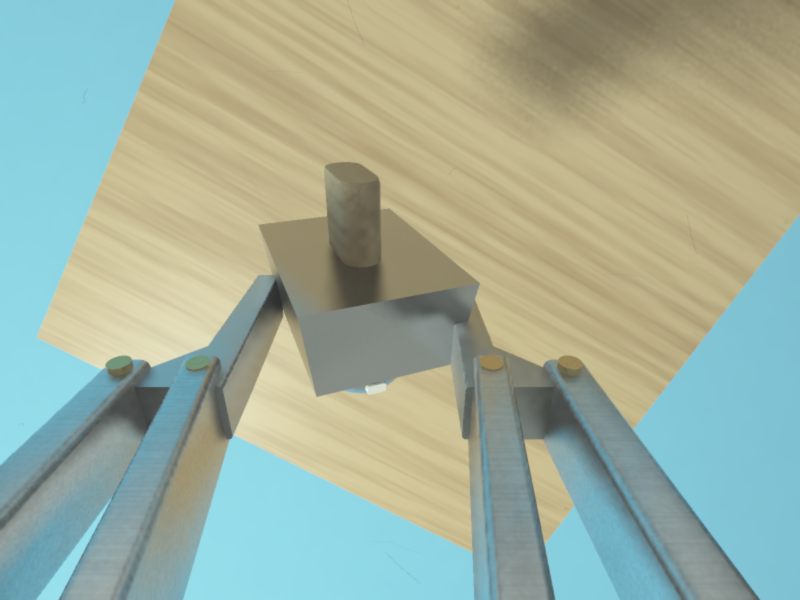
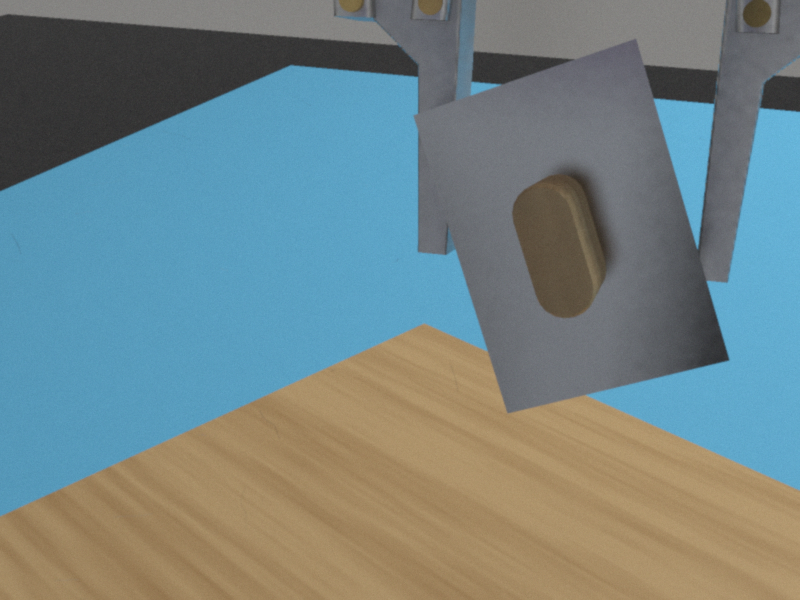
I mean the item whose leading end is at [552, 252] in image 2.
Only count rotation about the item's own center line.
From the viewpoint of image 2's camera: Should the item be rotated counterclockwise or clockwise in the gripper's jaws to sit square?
Clockwise
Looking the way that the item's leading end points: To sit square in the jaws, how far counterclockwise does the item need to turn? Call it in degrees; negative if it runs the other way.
+22
